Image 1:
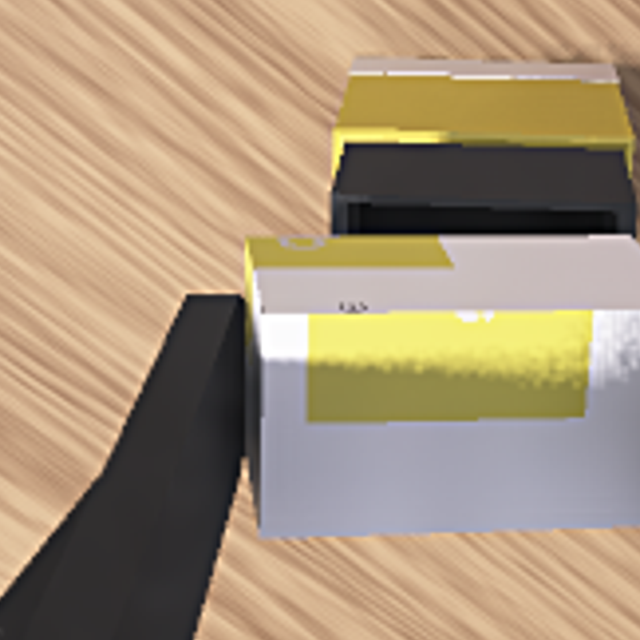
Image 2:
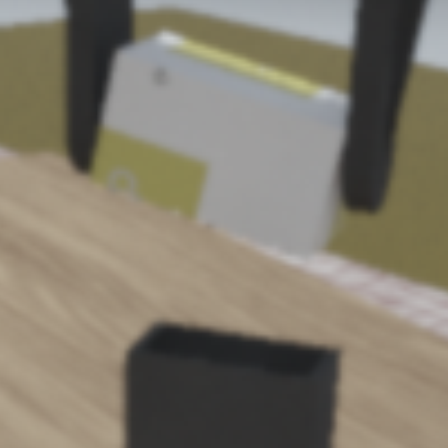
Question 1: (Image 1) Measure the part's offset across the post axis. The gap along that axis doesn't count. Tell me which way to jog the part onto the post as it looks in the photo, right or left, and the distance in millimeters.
Right, 4.4 millimeters

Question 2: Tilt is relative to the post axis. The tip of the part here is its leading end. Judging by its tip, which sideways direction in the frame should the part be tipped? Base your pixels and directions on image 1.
Right

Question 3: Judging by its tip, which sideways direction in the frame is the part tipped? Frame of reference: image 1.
Left

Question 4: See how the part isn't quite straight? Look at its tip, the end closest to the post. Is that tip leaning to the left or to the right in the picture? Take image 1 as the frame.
Left

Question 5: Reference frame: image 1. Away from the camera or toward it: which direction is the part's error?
Toward the camera.
